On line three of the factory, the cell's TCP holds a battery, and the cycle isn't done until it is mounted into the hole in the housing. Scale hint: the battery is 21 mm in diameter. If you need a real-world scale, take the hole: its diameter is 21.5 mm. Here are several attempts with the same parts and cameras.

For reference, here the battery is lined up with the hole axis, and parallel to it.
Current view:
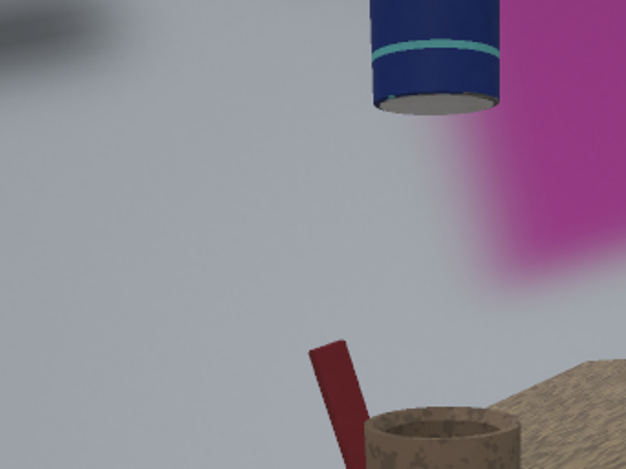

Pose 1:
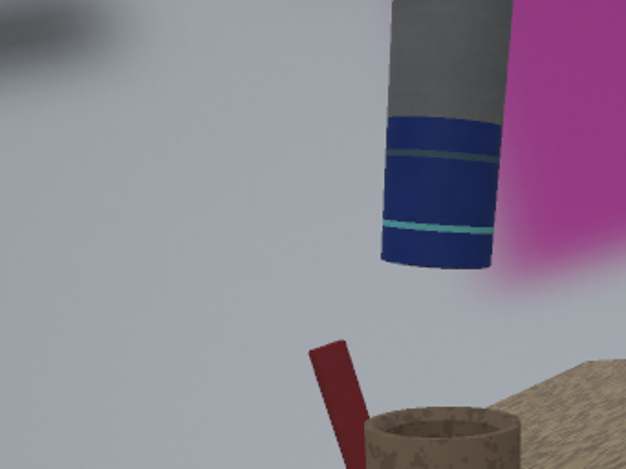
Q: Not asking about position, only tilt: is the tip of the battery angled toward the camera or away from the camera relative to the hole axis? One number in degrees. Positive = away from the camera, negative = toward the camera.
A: +4

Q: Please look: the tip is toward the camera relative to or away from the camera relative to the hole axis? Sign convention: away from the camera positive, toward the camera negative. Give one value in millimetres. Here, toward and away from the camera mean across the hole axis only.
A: +13.6

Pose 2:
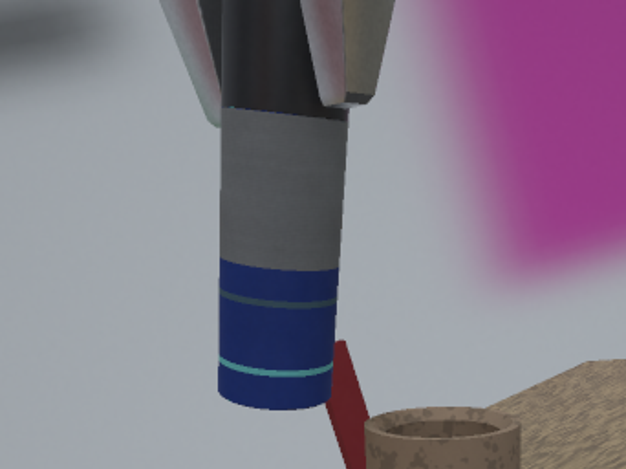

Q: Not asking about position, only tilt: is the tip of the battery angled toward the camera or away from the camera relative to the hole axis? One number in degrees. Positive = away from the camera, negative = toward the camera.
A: +8

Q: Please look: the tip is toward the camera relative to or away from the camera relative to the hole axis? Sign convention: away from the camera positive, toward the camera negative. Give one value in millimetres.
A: +10.3

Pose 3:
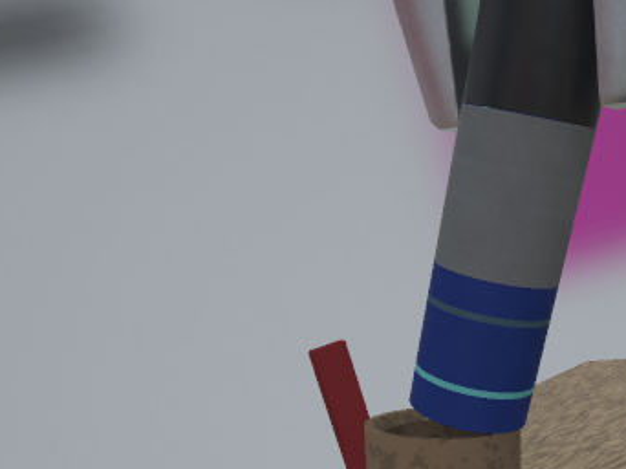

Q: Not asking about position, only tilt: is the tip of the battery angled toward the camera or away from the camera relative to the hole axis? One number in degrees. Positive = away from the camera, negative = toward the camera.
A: +8

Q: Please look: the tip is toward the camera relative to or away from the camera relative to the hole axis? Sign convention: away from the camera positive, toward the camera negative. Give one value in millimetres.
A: -3.4

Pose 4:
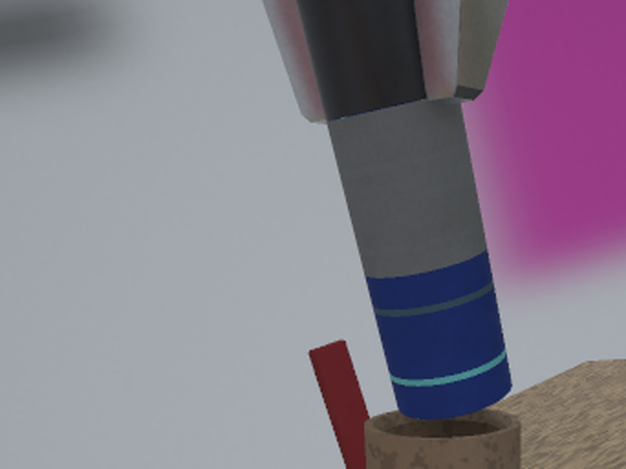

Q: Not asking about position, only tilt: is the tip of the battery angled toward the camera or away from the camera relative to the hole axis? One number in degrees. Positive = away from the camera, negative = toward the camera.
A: +10

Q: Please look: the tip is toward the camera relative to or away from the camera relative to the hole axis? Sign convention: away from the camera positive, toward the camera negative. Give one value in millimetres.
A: -0.8

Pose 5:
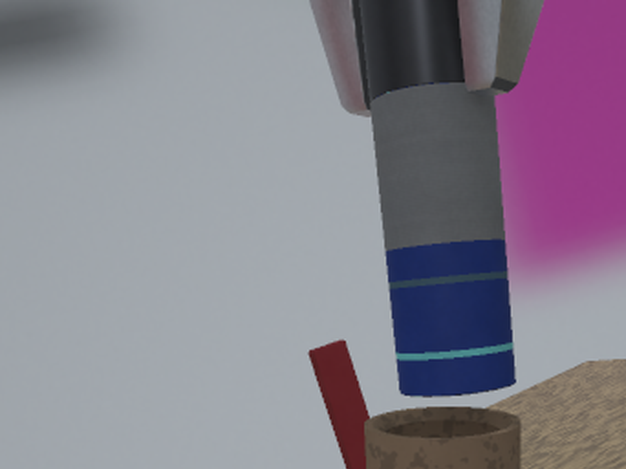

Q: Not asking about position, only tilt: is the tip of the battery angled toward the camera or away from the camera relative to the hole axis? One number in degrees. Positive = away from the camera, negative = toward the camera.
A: -3

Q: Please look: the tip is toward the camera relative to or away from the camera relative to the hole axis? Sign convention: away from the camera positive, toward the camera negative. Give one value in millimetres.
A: -0.3

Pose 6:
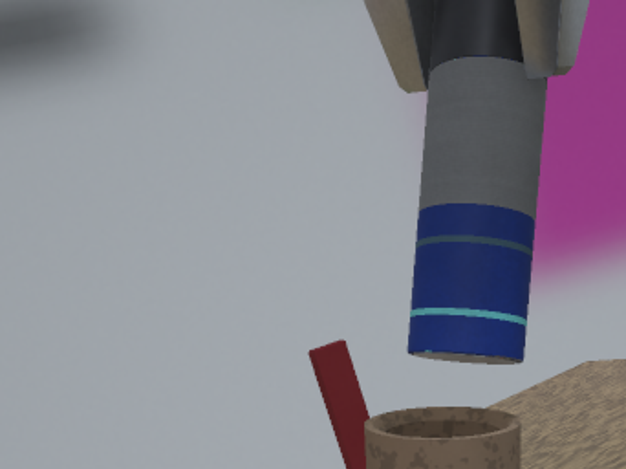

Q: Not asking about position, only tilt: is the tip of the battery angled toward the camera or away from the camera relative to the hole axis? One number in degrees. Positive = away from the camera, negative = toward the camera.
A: -12

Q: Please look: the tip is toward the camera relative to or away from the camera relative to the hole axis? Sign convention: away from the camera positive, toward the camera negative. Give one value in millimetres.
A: +1.2

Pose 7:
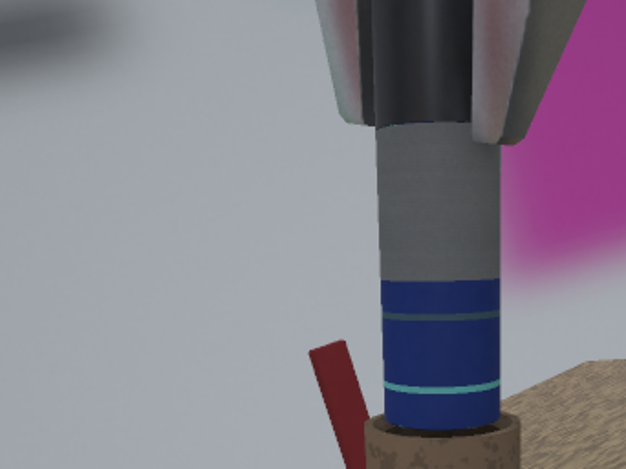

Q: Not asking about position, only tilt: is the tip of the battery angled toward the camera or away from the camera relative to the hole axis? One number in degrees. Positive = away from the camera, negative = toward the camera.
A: 0

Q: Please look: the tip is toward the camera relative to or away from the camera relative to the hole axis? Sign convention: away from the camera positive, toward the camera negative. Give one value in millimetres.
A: 0.0
